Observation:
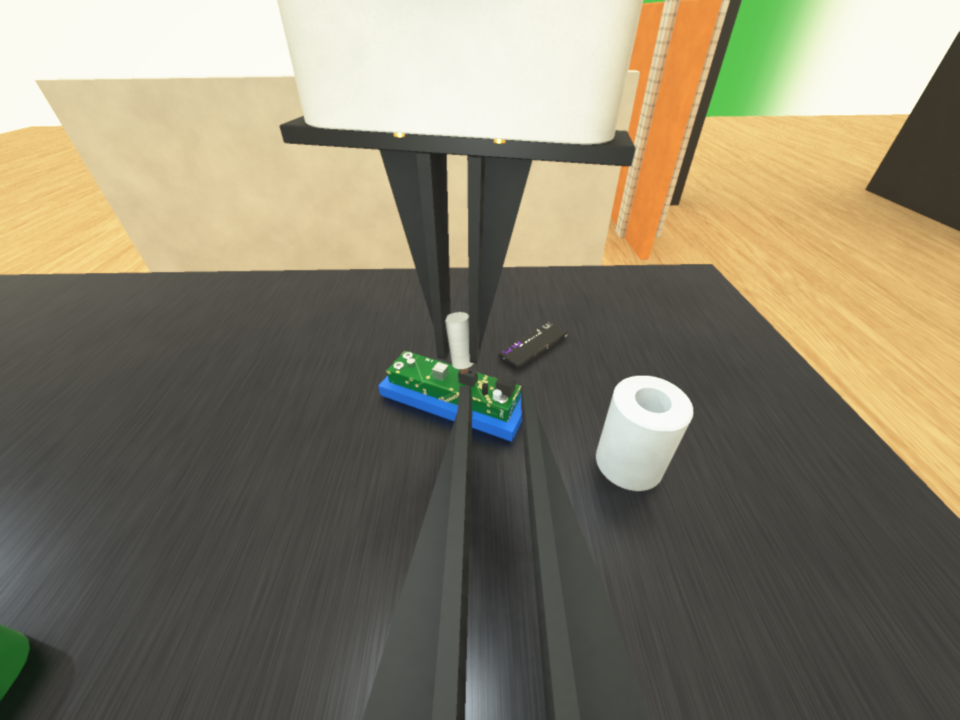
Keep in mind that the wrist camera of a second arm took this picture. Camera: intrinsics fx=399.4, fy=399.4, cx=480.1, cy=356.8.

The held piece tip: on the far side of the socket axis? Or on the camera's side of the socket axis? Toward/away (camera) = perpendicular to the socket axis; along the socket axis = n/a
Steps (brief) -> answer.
Tip at (464, 372), socket at (467, 371)
Gap along the axis ≈ 2.6 mm
Pushed straight in, it lands at (464, 375)
Its miss has a component of 4.3 px towards the camera
Scale that way ≈ 1.23 px/mm
Offset = 4.3 / 1.23 = 3.5 mm
So: camera's side
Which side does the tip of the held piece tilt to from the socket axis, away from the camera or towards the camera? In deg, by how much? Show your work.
If it were straight, the held piece would be seen about 48° from end-on
It's seen about 50° from end-on
Its top leans 50 - 48 = 2° away from the camera, so its tip points towards the camera
So: towards, 2°
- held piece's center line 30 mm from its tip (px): (458, 326)
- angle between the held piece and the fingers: 6°
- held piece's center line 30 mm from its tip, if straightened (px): (462, 327)
